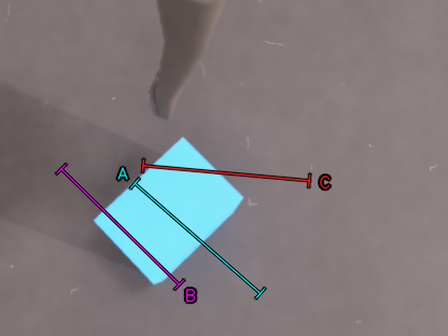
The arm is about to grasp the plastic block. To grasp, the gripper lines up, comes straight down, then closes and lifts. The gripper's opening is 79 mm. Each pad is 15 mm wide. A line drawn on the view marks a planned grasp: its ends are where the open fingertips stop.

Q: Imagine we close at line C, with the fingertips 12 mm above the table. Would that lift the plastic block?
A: No
